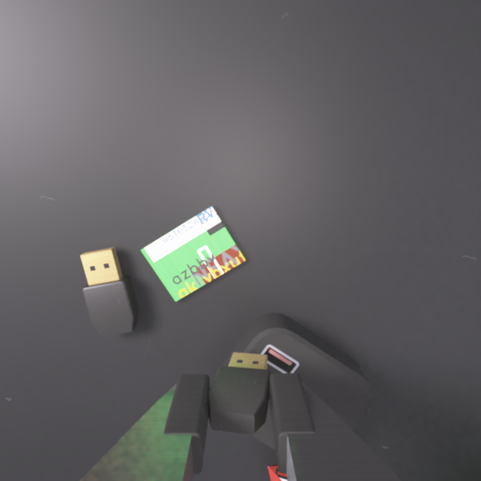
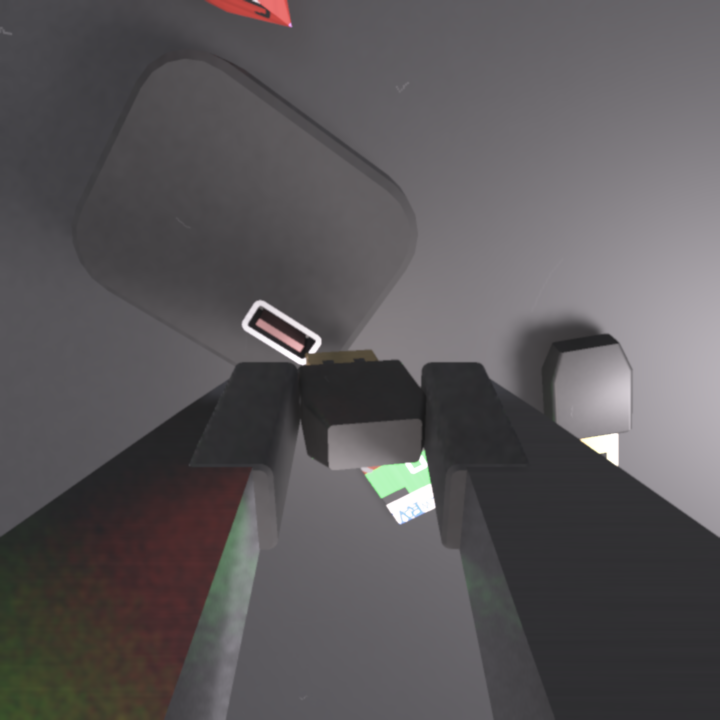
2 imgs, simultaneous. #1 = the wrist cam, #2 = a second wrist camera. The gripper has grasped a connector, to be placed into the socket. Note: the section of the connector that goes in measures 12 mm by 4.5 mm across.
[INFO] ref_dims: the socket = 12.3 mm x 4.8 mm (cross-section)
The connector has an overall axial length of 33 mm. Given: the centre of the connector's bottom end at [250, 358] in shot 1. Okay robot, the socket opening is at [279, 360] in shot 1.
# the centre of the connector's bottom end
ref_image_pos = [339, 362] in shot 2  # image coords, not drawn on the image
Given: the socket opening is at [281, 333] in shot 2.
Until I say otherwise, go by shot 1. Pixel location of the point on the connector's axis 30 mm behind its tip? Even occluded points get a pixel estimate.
[234, 416]
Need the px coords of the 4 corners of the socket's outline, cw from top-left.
[269, 346], [296, 364], [289, 374], [261, 356]
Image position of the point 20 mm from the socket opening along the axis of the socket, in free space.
[285, 391]
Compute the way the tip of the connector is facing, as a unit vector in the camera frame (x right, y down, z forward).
[0.17, -0.28, 0.94]
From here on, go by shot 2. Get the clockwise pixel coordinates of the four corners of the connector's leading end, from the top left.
[305, 352], [372, 348], [372, 372], [306, 376]
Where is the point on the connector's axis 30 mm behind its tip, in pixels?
[371, 435]
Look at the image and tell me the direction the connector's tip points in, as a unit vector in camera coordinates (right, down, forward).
[-0.17, -0.35, 0.92]
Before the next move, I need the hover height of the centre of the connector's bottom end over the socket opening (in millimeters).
6 mm
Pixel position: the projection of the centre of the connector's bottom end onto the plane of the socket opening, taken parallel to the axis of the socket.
[339, 351]
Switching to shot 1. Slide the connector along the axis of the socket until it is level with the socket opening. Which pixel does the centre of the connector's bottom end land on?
[249, 351]
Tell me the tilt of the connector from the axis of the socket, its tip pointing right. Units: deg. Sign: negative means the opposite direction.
+9.9
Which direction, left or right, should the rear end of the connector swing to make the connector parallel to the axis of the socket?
Right
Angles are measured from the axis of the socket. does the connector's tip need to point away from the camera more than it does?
yes
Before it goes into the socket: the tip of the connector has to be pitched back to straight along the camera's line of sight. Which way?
Away from the lens
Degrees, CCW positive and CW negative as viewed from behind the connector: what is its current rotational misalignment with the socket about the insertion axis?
34.5°
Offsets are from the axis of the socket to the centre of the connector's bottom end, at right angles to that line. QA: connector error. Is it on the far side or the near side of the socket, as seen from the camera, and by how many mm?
Near side, 5 mm
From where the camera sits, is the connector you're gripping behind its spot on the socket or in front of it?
In front
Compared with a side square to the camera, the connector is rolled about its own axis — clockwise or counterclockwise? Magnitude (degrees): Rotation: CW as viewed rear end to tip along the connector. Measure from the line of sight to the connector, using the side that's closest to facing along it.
Counterclockwise, 14.3 degrees
